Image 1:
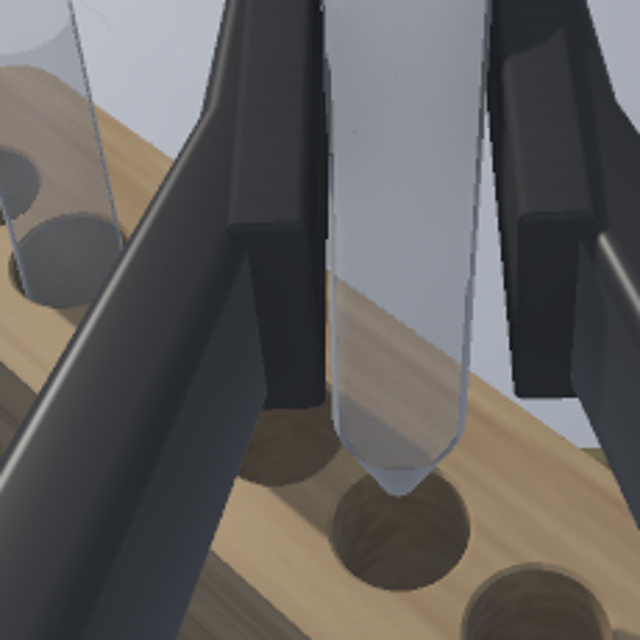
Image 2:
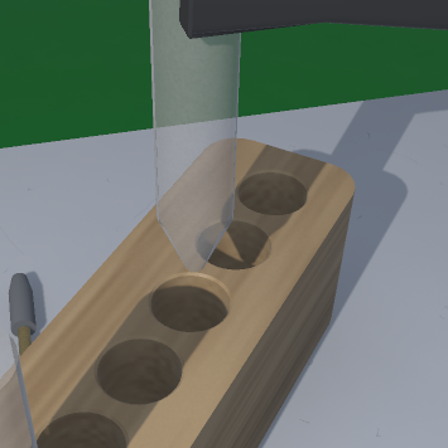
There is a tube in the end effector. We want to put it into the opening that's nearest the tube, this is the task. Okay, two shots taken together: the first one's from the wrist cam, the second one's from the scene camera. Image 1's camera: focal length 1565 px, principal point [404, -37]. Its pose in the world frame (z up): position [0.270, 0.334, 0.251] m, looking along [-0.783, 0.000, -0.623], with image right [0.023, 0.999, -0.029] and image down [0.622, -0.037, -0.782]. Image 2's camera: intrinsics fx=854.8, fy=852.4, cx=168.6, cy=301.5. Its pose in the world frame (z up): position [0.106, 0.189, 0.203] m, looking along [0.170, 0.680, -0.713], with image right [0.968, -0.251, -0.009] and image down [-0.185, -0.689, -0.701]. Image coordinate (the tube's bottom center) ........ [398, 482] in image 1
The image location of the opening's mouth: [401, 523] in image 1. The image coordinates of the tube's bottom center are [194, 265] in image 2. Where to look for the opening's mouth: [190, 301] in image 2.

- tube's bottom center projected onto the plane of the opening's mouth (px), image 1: [401, 530]
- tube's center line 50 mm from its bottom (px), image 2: [195, 72]
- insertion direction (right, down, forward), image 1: [0.03, 0.78, 0.62]
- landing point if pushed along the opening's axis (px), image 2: [194, 300]
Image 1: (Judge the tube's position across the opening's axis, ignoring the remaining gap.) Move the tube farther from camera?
Yes
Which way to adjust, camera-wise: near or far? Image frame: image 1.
Far.
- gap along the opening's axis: 11.7 mm
